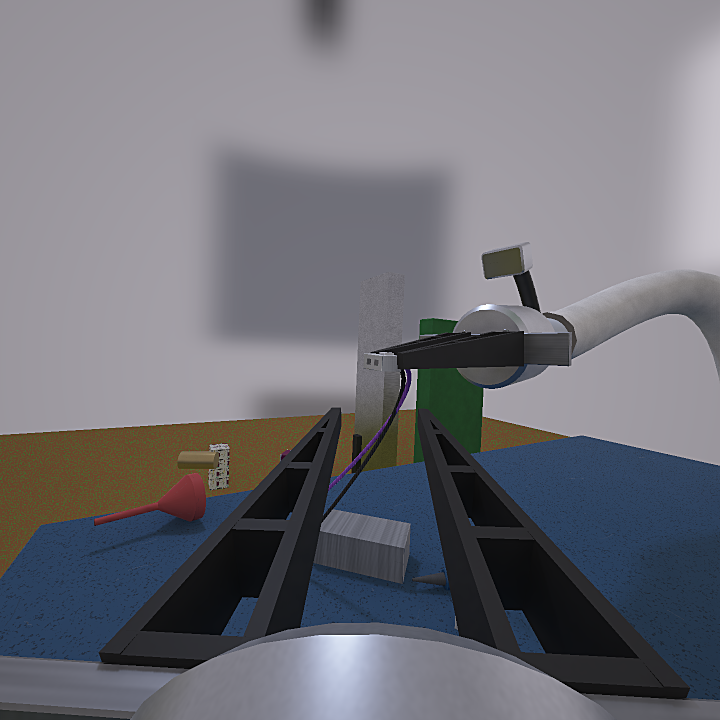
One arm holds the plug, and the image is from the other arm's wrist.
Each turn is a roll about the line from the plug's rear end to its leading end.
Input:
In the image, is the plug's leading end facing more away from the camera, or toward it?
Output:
Toward
